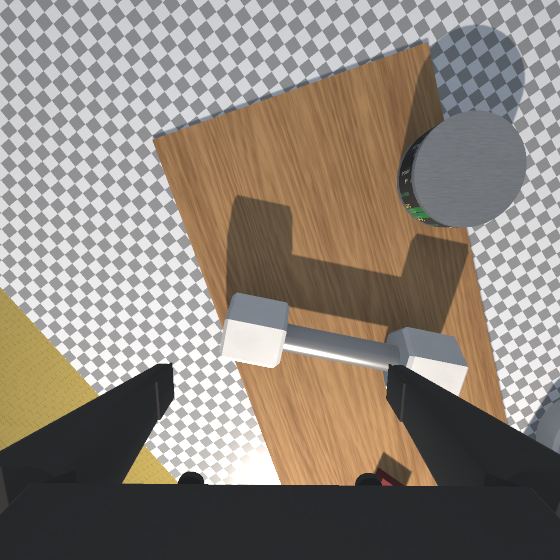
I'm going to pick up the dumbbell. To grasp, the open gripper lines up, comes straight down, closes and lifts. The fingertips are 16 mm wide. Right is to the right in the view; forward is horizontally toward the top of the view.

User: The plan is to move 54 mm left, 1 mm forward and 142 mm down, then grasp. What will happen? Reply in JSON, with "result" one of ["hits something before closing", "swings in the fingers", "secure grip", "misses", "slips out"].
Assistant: {"result": "hits something before closing"}
